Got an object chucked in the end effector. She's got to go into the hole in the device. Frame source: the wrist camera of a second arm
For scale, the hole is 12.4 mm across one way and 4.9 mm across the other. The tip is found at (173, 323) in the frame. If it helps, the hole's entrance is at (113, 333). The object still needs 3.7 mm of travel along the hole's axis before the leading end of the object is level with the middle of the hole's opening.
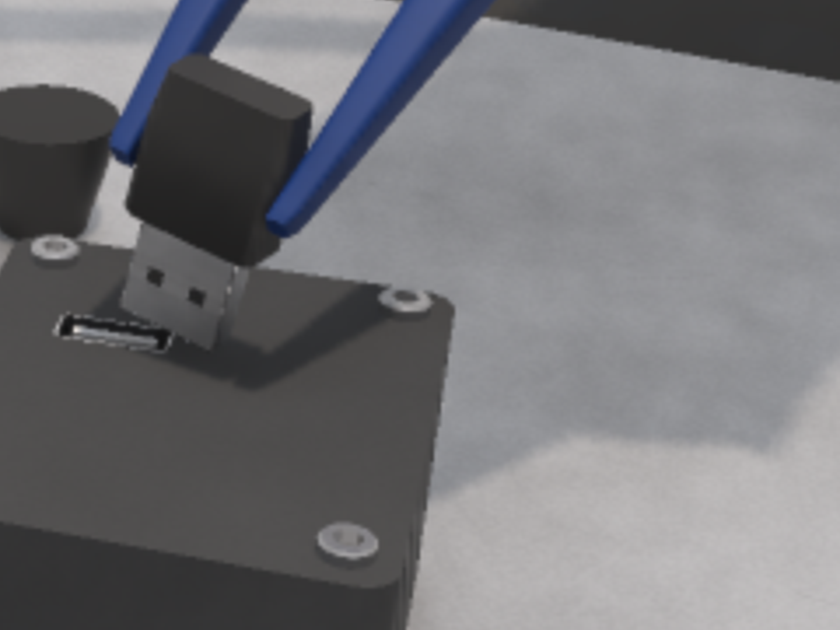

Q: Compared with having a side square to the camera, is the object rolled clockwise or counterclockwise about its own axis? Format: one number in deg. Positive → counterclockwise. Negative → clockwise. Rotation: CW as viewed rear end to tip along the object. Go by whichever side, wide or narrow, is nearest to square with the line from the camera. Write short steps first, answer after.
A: Across its tip, its midline runs from (127, 300) to (220, 346)
Square to the camera, that would run from (121, 308) to (226, 338)
So it's rolled about 22° clockwise
So: -22

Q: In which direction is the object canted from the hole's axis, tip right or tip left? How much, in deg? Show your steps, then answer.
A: Tip at (173, 323)
20 mm back along its center line: (217, 167)
If it were straight, that would be at (187, 161)
The difference has a component of 31.1 px right
At about 9.48 px/mm, that's 31.1 / 9.48 = 3.3 mm
Its rear end leans asin(3.3 / 20) = 9° that way, so its tip points left
So: 9° left

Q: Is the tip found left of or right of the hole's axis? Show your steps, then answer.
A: Tip at (173, 323), hole at (113, 333)
Gap along the axis ≈ 3.7 mm
Pushed straight in, it lands at (171, 352)
Its miss has a component of 58.5 px right
Scale that way ≈ 8.99 px/mm
Offset = 58.5 / 8.99 = 6.5 mm
So: Right

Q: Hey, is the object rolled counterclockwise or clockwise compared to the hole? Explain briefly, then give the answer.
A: Across its tip, its midline runs from (127, 300) to (220, 346)
Matched to the hole, that would run from (121, 307) to (226, 339)
So it's rolled about 19° clockwise
So: Clockwise

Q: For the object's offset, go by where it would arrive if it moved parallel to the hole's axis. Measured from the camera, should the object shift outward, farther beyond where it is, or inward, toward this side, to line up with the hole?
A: Outward

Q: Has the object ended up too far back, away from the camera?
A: No
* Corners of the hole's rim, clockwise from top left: (65, 315), (172, 331), (164, 351), (55, 334)
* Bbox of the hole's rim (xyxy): [55, 315, 172, 351]
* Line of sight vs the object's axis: 61°
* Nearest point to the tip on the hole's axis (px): (115, 304)
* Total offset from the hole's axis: 7.3 mm
